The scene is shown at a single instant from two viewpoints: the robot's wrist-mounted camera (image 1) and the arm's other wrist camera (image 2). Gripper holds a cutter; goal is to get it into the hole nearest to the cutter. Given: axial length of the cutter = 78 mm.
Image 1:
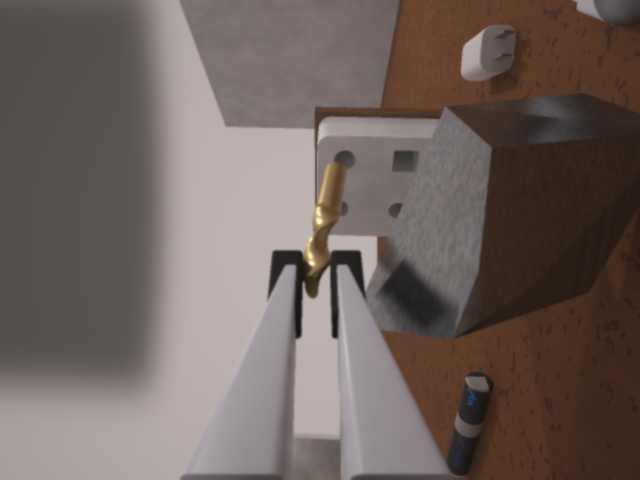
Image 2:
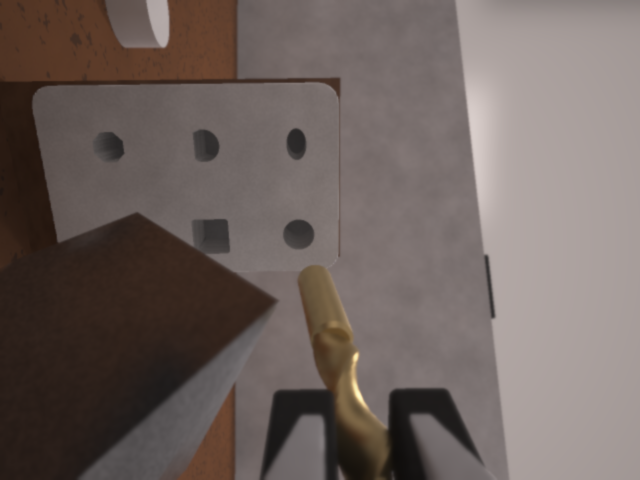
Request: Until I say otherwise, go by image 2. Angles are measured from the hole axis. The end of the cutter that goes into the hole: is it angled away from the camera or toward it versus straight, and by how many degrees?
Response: Toward the camera, 4°
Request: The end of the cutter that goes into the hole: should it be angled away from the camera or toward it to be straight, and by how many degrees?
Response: Away from the camera, 4°
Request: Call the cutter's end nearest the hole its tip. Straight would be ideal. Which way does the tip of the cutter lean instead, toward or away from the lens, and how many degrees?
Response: Toward the lens, 4°
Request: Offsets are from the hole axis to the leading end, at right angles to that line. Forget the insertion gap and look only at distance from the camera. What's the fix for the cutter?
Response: Move it toward the camera.
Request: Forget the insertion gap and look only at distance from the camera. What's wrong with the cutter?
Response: Too far from the camera.
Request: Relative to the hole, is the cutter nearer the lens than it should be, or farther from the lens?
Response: Farther
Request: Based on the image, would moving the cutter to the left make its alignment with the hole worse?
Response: No
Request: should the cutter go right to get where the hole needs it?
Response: no
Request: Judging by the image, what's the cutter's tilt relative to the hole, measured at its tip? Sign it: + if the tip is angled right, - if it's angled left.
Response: -5°
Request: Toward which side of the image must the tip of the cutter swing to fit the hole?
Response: Right
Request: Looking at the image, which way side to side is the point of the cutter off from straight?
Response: Left
